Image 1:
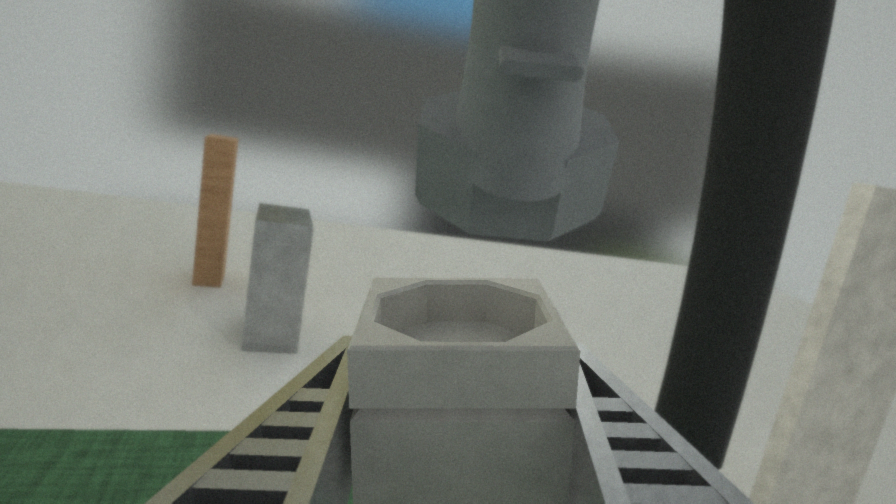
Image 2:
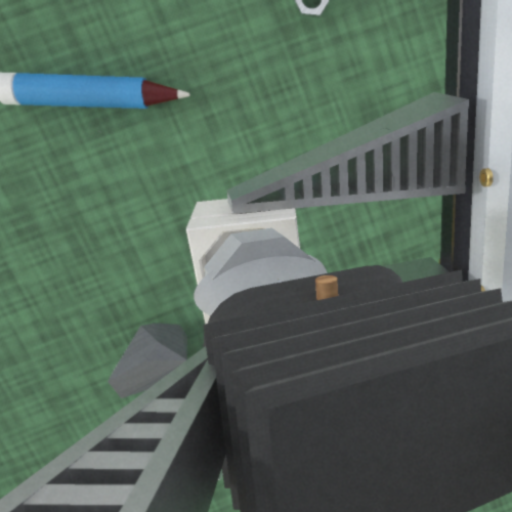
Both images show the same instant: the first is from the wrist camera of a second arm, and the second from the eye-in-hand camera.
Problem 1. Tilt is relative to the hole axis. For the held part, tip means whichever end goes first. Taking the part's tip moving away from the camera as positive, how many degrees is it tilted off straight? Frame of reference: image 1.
18°
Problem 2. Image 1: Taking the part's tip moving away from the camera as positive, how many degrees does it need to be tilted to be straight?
-18°
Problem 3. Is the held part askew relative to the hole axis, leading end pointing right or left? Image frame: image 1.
left
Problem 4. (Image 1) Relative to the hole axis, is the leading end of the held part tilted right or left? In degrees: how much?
left, 5°
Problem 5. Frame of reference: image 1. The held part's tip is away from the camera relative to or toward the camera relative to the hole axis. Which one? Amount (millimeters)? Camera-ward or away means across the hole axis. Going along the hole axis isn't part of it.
toward, 1.8 mm
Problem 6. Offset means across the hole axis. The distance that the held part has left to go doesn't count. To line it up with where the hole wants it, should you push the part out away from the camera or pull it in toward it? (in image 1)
Push out
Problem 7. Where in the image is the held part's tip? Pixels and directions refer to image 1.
[505, 194]
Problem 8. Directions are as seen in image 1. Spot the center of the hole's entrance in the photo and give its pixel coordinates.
[459, 306]
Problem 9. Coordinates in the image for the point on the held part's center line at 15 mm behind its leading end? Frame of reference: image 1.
[524, 66]
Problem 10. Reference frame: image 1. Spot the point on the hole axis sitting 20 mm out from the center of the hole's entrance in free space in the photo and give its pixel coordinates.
[462, 149]
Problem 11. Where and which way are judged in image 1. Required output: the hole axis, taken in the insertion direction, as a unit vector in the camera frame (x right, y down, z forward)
[-0.01, 0.97, 0.26]
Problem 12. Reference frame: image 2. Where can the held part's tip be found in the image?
[254, 276]
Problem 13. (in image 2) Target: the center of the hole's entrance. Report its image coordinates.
[249, 272]
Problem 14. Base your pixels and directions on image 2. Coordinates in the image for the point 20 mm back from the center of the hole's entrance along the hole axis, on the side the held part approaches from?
[247, 309]
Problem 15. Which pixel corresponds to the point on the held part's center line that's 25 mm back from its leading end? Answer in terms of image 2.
[294, 316]
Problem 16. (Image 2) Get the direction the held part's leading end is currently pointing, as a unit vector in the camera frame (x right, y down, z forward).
[-0.48, -0.26, 0.84]
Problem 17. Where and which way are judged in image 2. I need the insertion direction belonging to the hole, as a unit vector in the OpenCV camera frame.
[-0.19, -0.37, 0.91]
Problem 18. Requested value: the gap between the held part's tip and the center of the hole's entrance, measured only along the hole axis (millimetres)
14.9 mm
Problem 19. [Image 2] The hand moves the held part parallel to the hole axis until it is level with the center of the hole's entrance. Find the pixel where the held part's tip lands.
[256, 251]
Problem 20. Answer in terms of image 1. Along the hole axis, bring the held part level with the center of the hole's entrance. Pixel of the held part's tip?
[501, 312]
